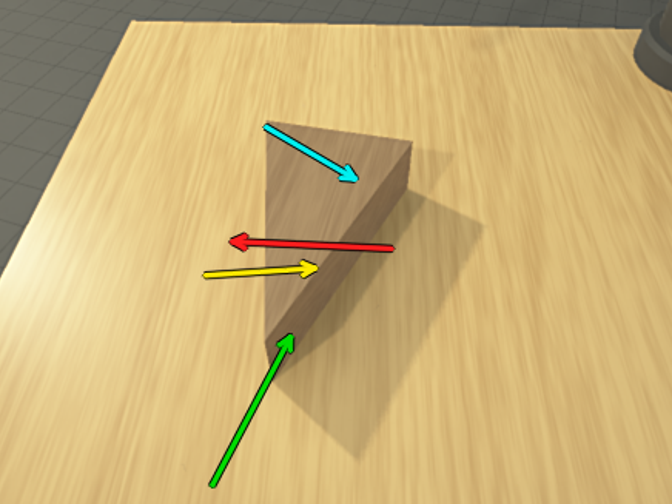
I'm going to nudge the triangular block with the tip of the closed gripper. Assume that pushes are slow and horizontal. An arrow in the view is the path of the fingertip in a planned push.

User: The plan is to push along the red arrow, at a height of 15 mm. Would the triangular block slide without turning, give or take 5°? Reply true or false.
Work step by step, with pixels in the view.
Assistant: The push goes from [391, 248] to [232, 241].
In the view, it goes mostly left.
The center of mass is at [319, 211].
The push's line passes below the center of mass.
Pushing left, below the center of mass, turns it clockwise.
Answer: false
